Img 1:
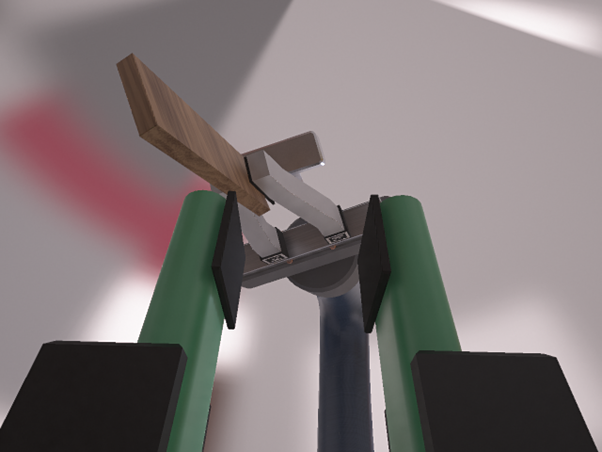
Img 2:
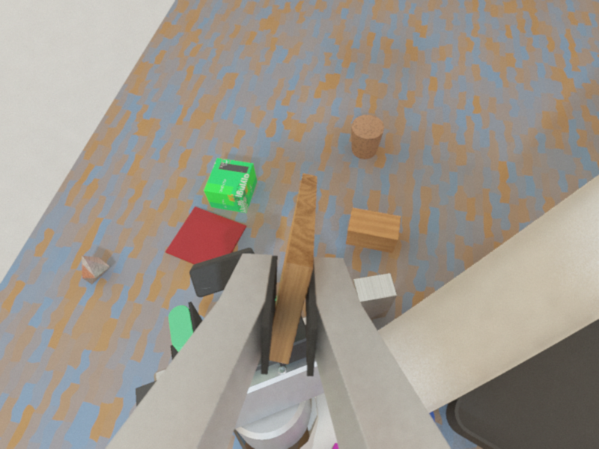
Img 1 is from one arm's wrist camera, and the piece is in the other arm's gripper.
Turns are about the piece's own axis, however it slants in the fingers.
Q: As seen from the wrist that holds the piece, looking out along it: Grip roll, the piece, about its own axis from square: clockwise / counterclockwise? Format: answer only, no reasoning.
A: clockwise
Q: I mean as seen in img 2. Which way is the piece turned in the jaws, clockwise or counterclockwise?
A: clockwise
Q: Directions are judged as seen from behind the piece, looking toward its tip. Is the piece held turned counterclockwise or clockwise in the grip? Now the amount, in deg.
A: 9 degrees clockwise
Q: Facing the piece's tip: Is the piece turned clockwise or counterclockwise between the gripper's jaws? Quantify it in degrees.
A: 9 degrees counterclockwise
